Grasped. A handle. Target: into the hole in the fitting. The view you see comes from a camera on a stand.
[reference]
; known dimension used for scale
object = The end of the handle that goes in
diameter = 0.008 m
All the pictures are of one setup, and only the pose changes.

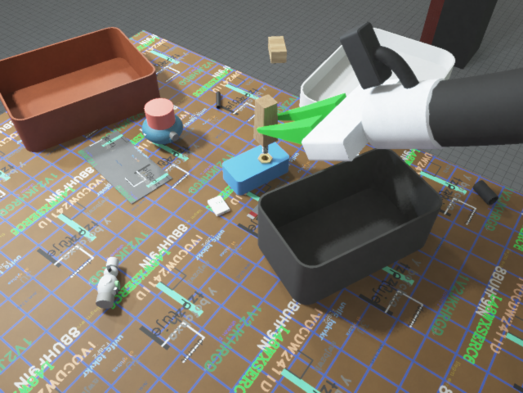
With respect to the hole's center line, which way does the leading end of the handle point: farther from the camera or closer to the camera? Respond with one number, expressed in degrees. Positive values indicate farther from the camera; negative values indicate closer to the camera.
0
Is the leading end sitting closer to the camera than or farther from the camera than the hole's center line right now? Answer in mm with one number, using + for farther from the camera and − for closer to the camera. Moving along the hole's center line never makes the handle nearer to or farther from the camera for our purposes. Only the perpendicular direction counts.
0.0
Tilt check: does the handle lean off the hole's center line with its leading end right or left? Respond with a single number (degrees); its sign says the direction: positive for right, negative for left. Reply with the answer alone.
0
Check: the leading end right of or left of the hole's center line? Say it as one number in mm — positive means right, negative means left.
0.0
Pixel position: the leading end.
(265, 151)
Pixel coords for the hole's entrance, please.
(265, 157)
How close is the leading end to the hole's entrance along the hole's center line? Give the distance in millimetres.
10.6 mm

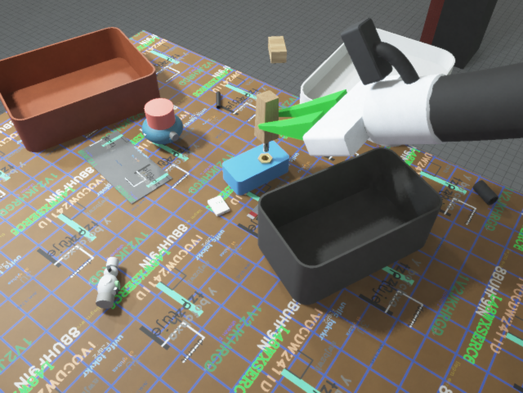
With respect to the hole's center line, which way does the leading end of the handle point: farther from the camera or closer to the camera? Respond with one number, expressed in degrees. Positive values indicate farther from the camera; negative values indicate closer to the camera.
-5
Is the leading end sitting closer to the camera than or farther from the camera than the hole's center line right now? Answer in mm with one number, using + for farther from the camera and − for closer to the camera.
1.2
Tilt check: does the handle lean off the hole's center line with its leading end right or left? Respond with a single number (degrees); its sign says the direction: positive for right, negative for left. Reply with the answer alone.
0
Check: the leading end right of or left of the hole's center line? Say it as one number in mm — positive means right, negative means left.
0.8
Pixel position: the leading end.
(266, 150)
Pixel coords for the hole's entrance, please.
(265, 157)
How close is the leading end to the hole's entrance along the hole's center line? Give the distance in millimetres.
11.9 mm

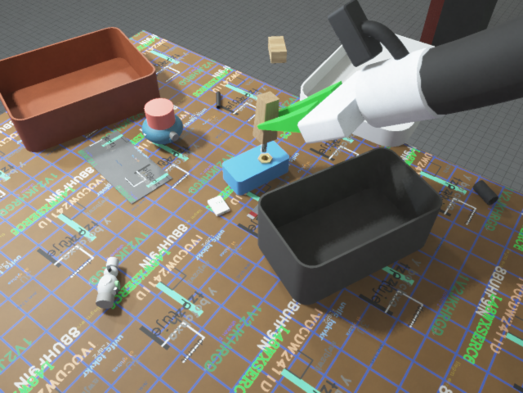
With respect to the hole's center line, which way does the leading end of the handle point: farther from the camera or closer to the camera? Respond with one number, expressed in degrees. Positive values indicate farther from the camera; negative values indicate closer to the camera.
-4
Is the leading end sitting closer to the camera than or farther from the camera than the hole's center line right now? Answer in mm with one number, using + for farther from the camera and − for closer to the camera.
1.5
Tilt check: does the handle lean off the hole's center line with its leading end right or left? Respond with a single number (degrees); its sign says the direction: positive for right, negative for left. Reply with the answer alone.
-3
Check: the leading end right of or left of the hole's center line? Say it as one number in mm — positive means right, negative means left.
-2.2
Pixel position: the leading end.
(263, 151)
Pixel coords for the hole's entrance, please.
(265, 157)
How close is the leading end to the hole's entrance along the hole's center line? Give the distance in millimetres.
10.8 mm

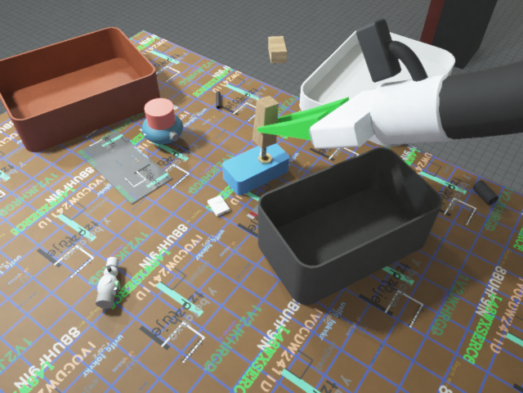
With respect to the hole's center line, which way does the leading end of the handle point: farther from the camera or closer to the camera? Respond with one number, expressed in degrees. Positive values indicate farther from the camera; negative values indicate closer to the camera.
-6
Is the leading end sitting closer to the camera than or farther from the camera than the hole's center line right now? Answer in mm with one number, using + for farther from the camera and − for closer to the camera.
0.7
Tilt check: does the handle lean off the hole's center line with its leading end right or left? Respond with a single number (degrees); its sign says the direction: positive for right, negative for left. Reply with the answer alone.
-3
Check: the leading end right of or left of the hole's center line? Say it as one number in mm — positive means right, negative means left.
-2.8
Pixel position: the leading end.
(263, 155)
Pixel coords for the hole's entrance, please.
(265, 157)
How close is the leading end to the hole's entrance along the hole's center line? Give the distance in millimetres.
4.0 mm

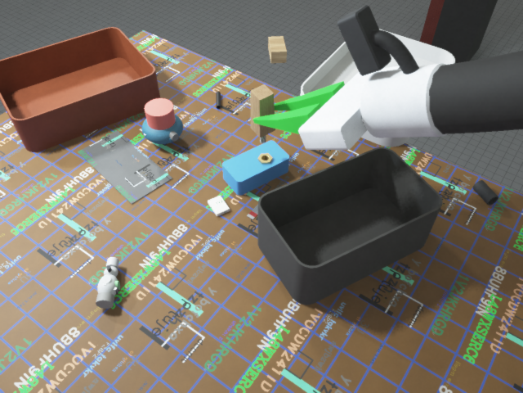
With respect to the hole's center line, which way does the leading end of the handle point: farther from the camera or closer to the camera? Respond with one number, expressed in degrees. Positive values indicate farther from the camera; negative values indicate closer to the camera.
5
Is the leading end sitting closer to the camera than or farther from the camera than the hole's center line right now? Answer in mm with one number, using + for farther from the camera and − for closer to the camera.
2.3
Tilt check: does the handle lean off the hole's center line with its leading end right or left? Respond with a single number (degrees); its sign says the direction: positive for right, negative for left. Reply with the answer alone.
1
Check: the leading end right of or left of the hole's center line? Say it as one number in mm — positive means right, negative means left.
-3.3
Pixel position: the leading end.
(262, 141)
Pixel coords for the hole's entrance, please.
(265, 157)
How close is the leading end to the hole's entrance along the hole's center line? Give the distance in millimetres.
27.2 mm

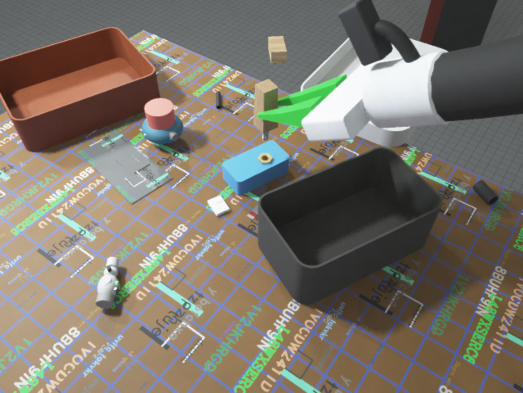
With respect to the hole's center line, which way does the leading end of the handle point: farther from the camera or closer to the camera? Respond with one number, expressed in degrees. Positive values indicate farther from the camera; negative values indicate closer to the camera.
0
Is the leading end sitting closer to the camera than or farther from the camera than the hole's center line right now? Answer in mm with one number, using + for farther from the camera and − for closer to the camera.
4.8
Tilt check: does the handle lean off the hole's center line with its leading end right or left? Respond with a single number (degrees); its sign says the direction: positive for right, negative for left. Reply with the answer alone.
0
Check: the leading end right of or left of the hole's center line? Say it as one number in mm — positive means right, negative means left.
-0.1
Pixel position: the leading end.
(265, 139)
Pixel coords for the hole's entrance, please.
(265, 157)
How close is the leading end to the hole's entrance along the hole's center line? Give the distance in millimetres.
28.8 mm

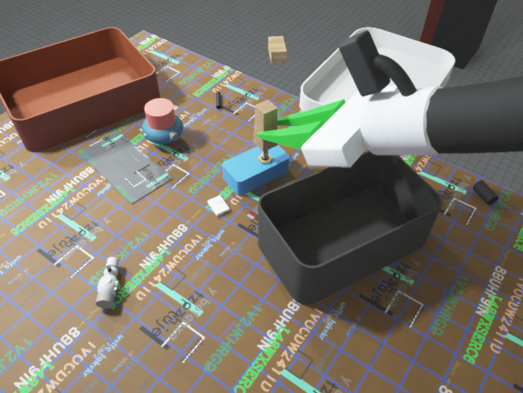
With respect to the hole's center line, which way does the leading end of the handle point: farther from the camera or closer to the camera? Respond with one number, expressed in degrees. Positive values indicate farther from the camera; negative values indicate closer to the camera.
0
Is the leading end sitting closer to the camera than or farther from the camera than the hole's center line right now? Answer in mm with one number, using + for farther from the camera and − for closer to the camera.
0.5
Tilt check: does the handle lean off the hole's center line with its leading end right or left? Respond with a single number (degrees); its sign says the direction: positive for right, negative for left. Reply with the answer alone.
0
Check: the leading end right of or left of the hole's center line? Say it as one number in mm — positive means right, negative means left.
0.1
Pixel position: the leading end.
(265, 156)
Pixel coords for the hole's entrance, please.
(265, 157)
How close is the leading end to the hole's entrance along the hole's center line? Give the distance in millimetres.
2.1 mm

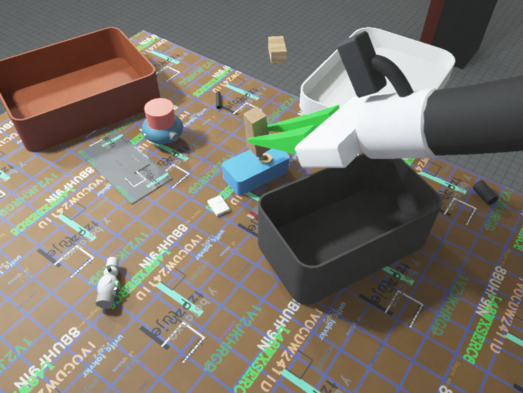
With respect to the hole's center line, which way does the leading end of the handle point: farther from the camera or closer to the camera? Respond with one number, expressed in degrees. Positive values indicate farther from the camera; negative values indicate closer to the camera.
7
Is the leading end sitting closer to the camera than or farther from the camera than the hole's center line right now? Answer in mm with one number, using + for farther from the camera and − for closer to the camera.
-5.3
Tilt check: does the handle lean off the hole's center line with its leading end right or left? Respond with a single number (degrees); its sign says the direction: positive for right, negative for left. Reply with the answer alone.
5
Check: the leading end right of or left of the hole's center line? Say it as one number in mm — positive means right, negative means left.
-5.8
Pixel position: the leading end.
(260, 158)
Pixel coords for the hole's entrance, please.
(265, 157)
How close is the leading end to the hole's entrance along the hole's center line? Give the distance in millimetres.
3.4 mm
